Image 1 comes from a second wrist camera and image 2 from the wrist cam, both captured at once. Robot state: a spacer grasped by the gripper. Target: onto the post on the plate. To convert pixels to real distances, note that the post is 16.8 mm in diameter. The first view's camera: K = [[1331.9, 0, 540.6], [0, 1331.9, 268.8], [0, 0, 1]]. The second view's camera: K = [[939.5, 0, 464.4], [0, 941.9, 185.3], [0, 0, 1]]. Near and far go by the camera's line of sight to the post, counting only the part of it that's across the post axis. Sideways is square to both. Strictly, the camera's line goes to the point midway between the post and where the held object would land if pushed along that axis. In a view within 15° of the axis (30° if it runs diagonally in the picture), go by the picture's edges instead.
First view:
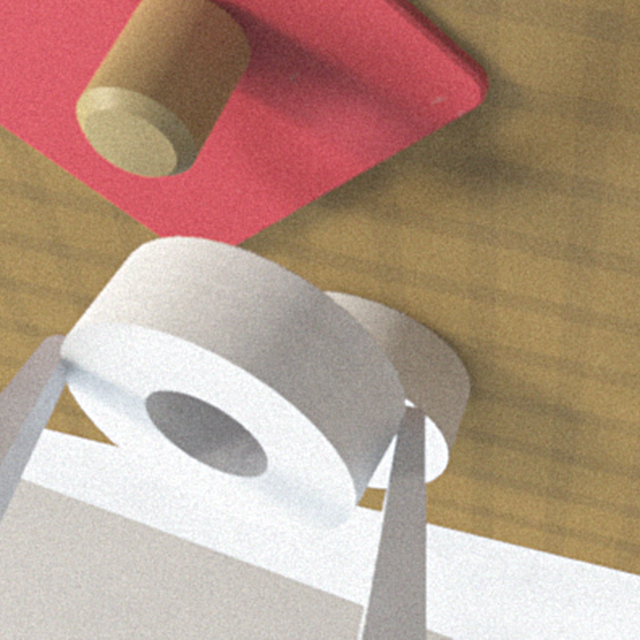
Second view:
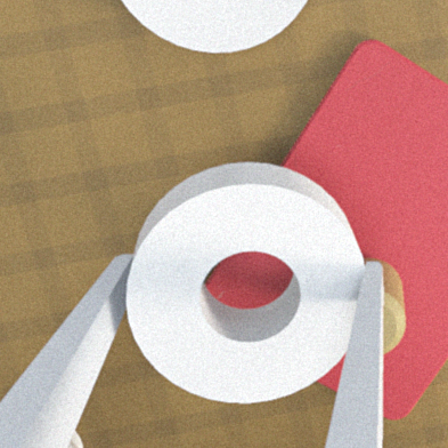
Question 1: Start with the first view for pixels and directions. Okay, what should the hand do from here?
Swing the spacer's back end 8 degrees to the right, pivoting on its leading end. Shift the spacer 28 mm to the left and 13 mm toward the viewer. Then push it straight on.
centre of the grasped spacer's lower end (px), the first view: (264, 348)
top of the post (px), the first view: (130, 143)
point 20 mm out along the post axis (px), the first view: (62, 259)
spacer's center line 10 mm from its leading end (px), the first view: (227, 403)
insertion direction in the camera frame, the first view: [0.24, -0.77, 0.59]
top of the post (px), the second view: (368, 327)
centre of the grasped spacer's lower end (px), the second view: (248, 267)
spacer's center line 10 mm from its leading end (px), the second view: (249, 286)
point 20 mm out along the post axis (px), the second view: (368, 369)
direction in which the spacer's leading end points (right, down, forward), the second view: [-0.24, -0.29, 0.93]
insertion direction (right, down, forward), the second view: [-0.10, -0.28, 0.95]
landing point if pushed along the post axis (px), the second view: (255, 246)
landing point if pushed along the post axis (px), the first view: (294, 280)
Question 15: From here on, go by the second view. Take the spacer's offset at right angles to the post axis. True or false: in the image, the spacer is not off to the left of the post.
False
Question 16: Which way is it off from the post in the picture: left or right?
Left
